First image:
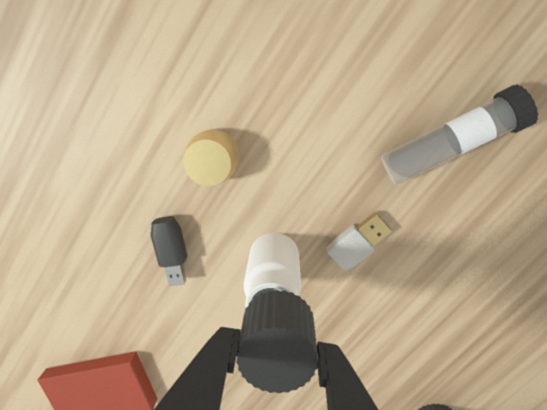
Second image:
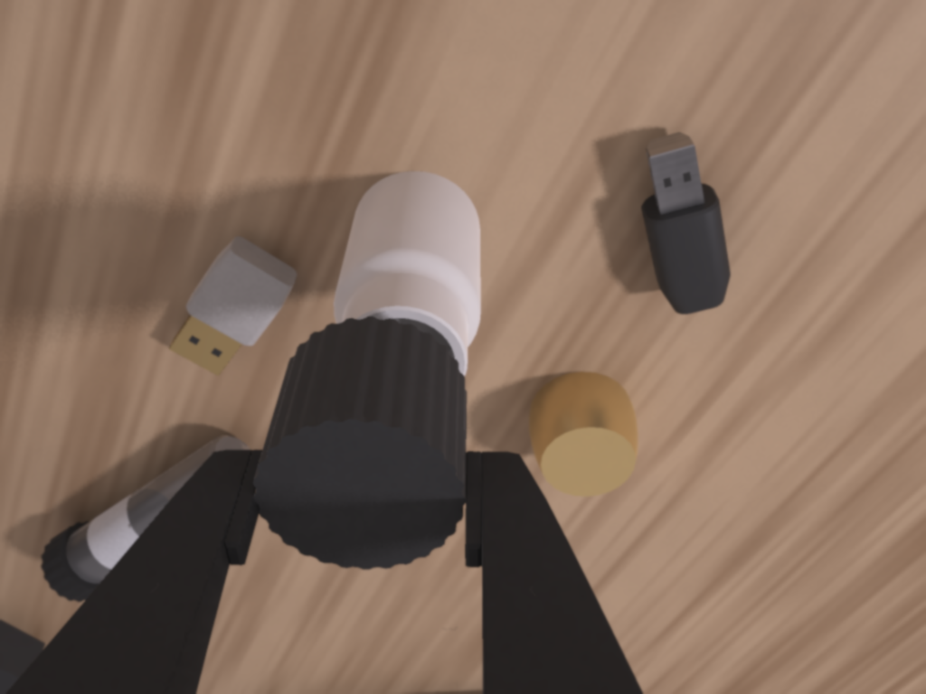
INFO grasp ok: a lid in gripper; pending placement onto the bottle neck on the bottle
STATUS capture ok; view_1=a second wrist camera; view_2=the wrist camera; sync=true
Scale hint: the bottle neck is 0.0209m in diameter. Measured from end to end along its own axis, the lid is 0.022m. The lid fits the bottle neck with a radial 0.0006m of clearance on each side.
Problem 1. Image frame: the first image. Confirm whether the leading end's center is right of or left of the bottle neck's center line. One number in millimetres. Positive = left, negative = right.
-3.2
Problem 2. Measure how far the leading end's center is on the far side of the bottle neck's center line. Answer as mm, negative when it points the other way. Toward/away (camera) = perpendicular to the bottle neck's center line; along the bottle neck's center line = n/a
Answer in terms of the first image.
0.8
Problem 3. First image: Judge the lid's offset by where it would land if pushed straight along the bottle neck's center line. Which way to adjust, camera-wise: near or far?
Near.
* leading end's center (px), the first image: (278, 320)
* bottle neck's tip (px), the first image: (271, 306)
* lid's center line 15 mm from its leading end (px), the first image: (277, 346)
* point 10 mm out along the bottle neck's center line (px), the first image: (270, 321)
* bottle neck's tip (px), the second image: (401, 363)
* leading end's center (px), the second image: (375, 392)
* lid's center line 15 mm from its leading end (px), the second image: (365, 461)
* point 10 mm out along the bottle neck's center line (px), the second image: (396, 403)
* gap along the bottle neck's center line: 8.0 mm
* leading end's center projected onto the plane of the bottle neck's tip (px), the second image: (380, 360)
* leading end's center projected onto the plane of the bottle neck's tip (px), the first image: (278, 308)
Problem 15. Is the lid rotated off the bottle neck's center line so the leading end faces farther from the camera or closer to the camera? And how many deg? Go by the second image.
0°
